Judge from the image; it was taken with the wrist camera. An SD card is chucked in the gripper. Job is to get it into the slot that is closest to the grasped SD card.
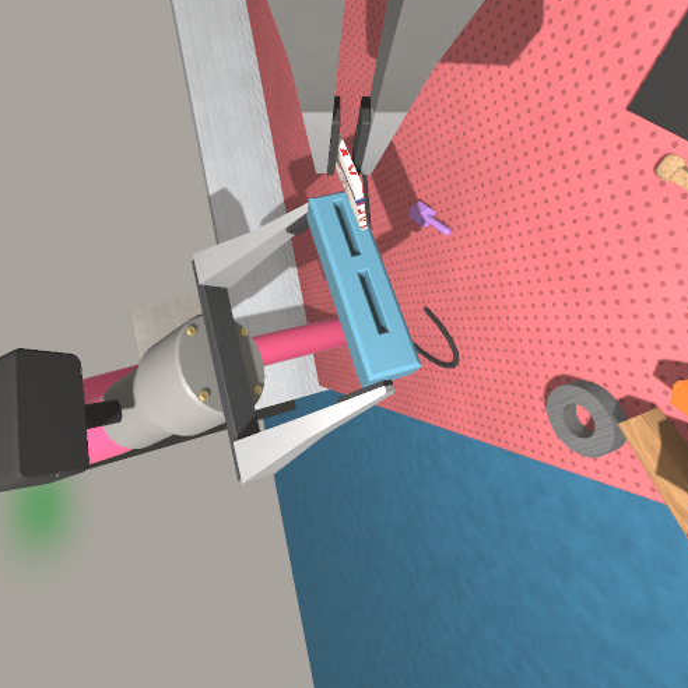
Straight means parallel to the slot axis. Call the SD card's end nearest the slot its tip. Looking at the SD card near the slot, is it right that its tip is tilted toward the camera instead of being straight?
No

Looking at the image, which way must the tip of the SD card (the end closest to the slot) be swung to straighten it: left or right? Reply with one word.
left

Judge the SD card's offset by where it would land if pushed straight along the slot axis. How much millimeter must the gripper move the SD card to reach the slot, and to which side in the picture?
1.1 mm to the right

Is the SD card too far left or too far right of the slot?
left

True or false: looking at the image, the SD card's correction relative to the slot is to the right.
True

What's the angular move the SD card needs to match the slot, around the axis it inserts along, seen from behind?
3 degrees clockwise

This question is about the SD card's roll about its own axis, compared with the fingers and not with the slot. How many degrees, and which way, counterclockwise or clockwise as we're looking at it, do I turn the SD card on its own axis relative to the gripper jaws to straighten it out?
20 degrees clockwise

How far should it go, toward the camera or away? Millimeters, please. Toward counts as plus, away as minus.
-7.0 mm
